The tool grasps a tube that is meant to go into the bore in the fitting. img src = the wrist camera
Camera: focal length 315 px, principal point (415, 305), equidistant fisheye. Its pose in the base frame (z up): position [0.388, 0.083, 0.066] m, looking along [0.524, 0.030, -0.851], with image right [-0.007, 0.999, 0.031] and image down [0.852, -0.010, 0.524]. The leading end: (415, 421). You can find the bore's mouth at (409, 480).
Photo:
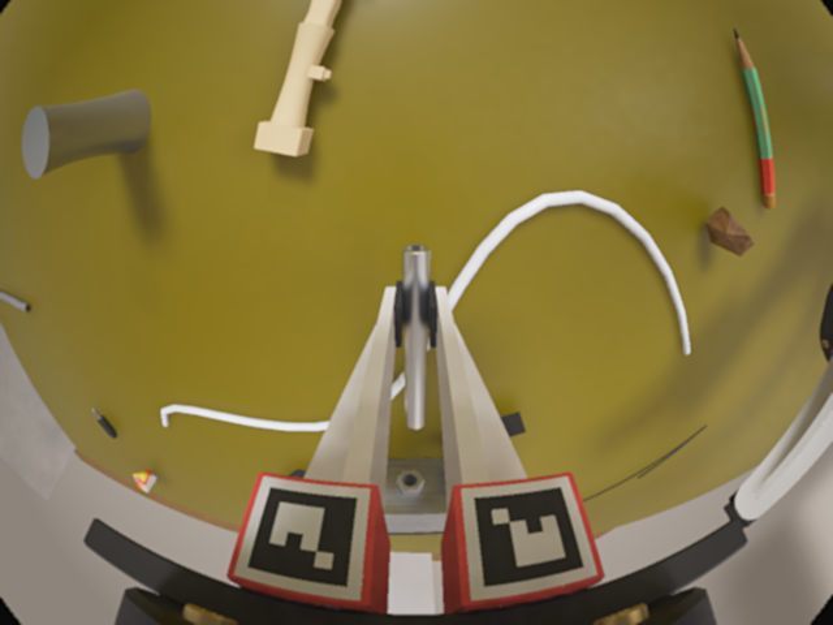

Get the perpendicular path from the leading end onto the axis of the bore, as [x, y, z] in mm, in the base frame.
[0.0, -3.0, -4.1]
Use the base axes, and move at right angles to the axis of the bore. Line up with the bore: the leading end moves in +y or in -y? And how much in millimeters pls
-y, 3.0 mm
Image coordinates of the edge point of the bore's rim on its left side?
(402, 480)
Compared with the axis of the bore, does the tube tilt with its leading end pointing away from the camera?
no
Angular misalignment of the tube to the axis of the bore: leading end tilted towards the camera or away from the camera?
towards
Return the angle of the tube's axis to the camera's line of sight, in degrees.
39 degrees
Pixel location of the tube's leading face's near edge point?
(415, 429)
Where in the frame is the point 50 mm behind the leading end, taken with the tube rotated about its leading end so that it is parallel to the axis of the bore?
(416, 330)
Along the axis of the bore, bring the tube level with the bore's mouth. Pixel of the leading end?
(414, 485)
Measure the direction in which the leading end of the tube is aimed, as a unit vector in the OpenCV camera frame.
[0.00, 0.87, 0.49]
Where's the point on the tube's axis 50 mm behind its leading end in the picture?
(415, 327)
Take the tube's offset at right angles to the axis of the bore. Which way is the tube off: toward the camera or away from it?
Toward the camera, 4.0 mm.
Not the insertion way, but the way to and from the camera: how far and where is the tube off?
4.0 mm too close to the camera
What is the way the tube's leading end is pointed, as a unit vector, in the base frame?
[1.00, 0.01, 0.04]
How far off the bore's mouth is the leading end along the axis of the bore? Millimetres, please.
66.6 mm
